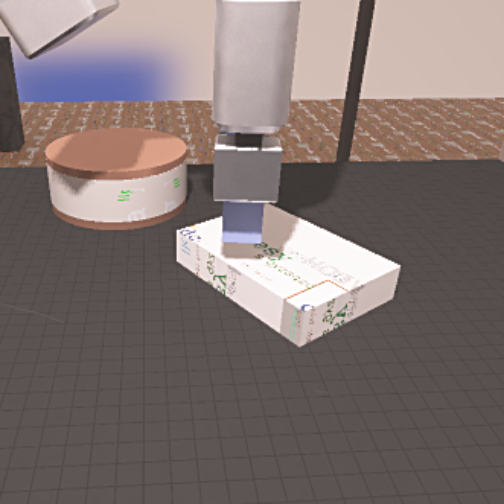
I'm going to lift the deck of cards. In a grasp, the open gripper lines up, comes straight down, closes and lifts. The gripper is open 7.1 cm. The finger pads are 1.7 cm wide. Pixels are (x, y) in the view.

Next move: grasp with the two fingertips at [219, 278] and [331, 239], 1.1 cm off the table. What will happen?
It's held firmly, and lifts cleanly.
